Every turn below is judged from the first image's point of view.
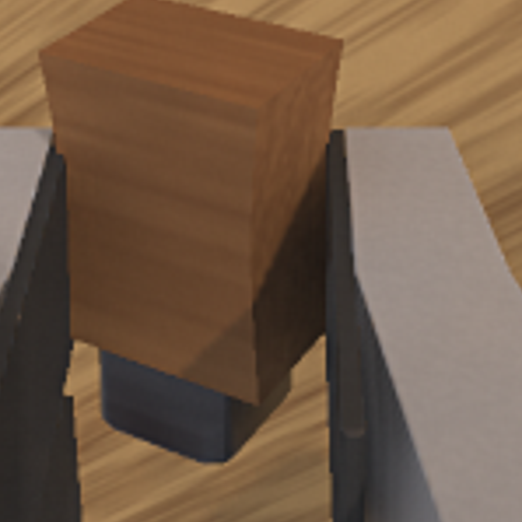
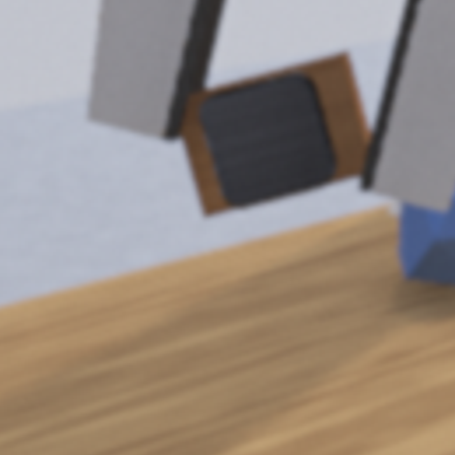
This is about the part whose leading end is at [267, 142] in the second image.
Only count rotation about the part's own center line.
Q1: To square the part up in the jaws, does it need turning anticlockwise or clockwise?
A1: anticlockwise
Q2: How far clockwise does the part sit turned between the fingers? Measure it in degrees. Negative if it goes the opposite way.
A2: 29
